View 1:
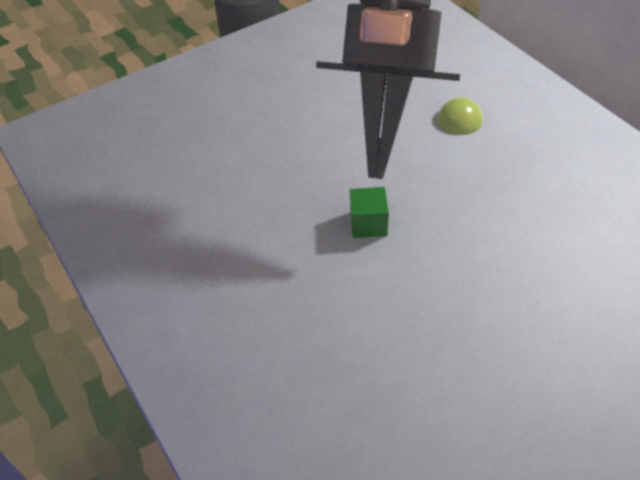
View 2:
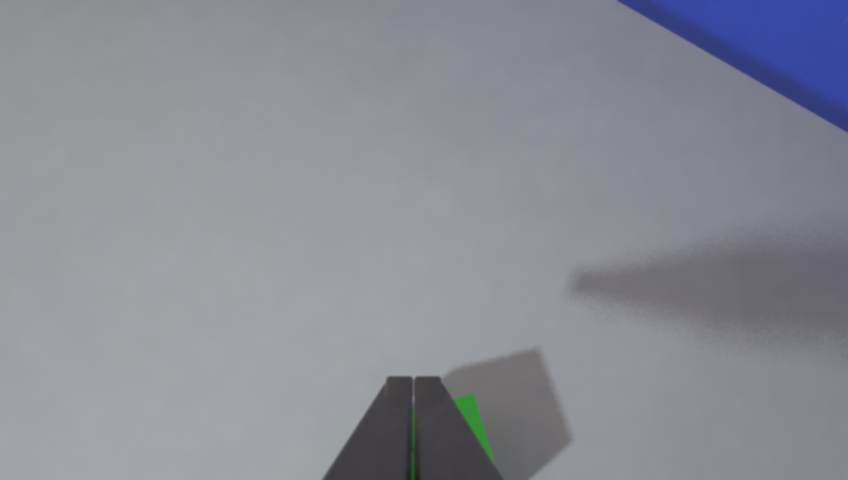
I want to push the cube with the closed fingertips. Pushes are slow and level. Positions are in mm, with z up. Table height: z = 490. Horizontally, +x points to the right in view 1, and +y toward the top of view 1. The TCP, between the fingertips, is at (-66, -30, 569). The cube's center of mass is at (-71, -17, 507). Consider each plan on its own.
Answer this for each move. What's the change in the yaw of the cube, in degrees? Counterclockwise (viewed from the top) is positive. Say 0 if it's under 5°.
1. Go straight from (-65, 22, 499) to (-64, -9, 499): -18
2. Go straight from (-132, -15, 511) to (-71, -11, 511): -49
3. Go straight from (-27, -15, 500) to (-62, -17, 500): 0
